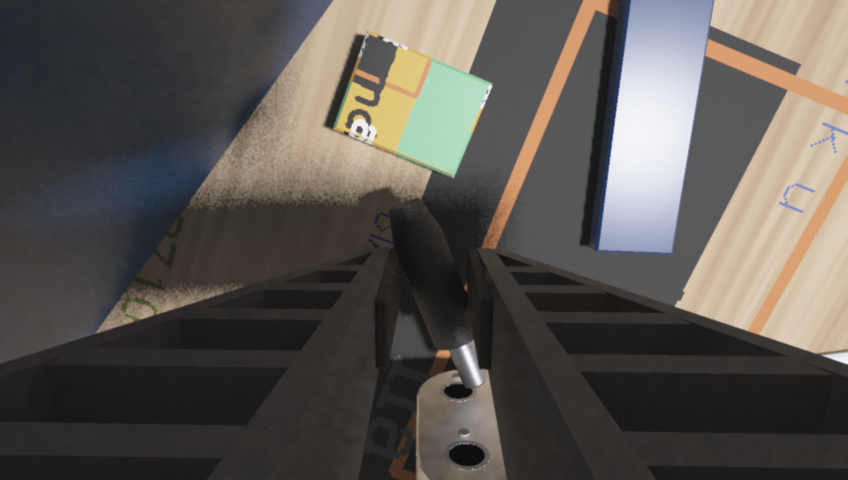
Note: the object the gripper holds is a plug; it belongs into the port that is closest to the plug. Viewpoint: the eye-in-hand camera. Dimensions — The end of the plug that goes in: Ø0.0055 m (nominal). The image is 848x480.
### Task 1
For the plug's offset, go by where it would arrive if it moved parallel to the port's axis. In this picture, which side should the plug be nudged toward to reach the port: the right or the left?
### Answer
It should be nudged toward the left.
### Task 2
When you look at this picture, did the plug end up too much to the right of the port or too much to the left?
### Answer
right
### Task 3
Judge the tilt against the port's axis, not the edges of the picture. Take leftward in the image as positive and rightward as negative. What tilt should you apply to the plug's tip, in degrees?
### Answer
21°
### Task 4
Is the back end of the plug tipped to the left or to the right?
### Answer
left
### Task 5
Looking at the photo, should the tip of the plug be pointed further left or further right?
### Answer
It should be pointed further left.
